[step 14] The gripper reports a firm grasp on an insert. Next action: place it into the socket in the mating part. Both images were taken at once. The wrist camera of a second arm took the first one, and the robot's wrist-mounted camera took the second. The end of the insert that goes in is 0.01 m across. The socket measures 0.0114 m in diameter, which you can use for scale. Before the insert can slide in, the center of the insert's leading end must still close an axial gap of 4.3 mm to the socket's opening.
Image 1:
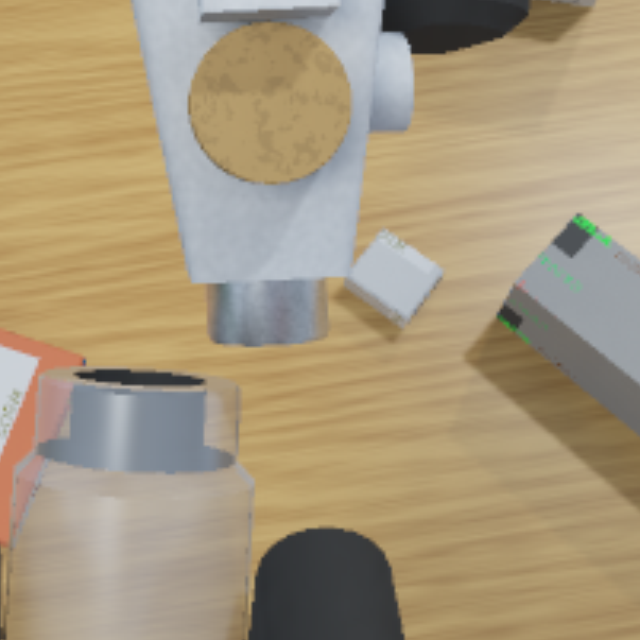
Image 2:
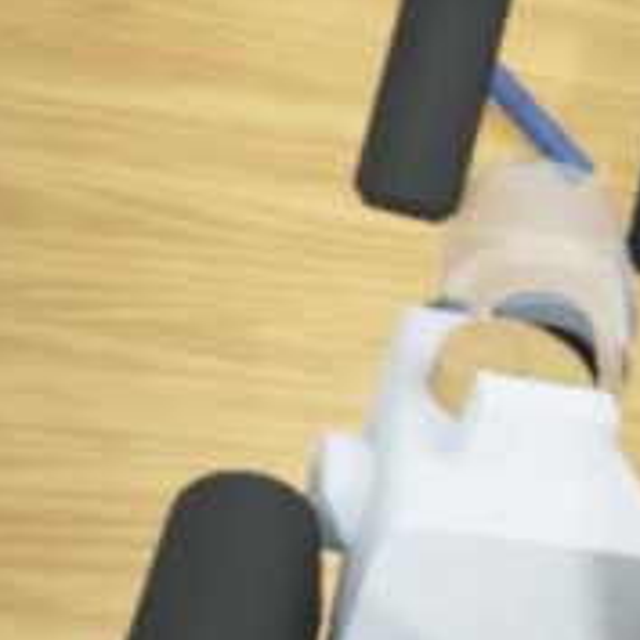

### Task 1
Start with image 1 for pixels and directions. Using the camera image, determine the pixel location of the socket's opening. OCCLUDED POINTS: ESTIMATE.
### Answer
[140, 377]
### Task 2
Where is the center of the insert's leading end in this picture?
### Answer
[268, 338]
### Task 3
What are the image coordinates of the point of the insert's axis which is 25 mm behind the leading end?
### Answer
[252, 35]
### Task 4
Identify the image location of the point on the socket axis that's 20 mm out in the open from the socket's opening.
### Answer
[154, 143]
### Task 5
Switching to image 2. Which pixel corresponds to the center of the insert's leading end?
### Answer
[446, 342]
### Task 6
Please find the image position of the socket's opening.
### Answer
[539, 373]
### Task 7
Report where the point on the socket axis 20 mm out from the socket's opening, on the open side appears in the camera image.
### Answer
[550, 535]
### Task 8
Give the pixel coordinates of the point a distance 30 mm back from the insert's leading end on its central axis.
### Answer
[489, 609]
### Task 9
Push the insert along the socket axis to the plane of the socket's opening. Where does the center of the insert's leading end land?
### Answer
[447, 312]
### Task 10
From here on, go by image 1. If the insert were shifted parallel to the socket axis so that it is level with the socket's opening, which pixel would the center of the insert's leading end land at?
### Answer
[266, 391]
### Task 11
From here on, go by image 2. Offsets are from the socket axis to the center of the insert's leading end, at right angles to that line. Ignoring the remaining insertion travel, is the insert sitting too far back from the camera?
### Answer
No.
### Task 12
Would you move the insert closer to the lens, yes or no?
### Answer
No
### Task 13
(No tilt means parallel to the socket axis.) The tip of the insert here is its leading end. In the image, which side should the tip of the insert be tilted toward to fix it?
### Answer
Right
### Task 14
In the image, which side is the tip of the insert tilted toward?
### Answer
Left
